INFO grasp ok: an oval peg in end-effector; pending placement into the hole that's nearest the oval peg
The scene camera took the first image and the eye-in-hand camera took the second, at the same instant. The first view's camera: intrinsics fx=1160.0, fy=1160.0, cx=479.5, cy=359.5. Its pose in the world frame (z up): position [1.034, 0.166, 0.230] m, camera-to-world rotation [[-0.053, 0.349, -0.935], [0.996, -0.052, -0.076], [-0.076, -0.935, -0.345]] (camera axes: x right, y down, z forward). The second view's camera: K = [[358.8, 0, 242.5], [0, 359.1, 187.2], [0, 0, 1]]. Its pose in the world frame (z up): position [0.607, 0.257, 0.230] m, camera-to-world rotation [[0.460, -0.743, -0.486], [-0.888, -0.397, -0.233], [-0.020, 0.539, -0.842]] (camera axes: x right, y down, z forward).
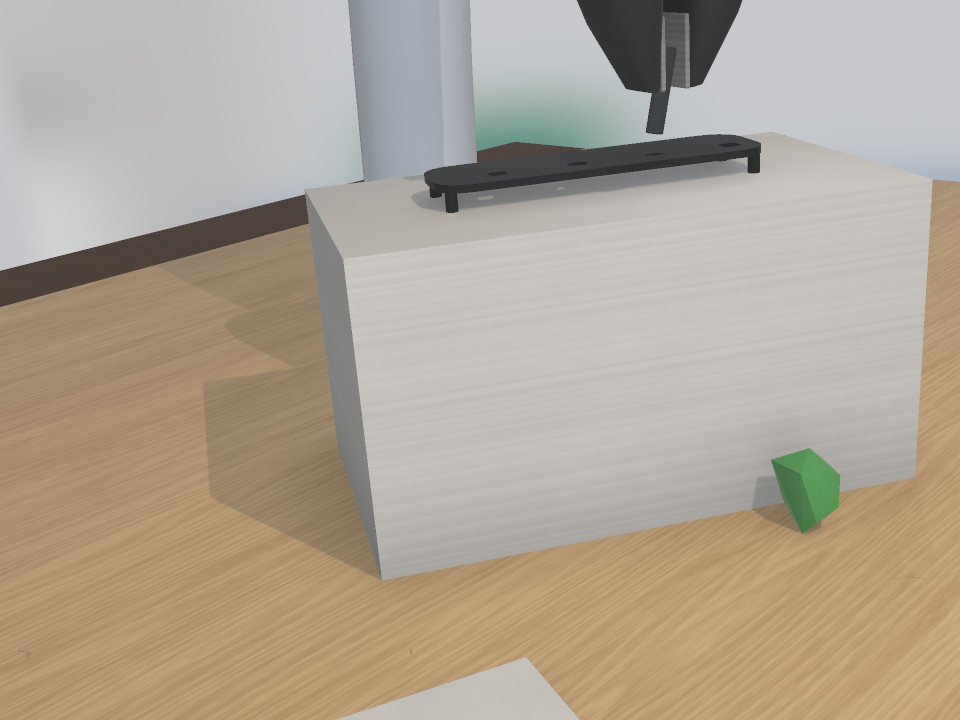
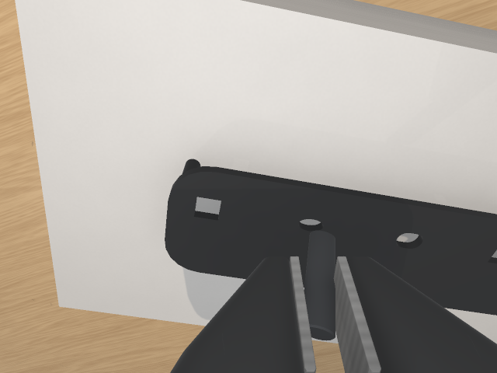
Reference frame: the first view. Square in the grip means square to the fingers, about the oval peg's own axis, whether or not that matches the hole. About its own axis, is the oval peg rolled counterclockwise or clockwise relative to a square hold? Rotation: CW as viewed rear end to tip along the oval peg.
Clockwise

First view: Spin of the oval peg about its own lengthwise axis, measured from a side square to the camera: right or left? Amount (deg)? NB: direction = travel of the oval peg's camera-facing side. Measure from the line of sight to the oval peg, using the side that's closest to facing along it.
24.9° right

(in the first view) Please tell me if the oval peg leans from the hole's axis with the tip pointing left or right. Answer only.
Left

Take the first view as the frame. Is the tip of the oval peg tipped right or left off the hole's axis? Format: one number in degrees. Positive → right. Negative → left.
-10.6

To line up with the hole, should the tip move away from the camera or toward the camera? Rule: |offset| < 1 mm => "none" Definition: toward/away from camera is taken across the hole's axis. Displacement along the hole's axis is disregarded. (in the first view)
Away

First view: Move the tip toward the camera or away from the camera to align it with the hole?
Away

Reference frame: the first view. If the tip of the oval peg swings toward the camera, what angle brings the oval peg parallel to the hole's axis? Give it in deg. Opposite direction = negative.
-4.5

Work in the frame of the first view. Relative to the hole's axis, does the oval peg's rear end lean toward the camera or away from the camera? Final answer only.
Away
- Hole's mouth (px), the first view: (654,154)
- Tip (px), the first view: (654,133)
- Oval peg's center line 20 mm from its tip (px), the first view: (662,83)
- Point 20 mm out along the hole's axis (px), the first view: (653,105)
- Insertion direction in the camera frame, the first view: [0.08, 0.94, 0.35]
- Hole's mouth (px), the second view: (310,225)
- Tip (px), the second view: (322,236)
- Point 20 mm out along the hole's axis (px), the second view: (320,270)
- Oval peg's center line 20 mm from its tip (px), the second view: (320,285)
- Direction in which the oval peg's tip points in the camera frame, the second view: [0.22, -0.50, 0.84]
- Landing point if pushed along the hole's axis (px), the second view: (317,217)
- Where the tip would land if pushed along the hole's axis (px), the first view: (654,155)

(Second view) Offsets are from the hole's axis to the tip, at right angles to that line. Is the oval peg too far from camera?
No
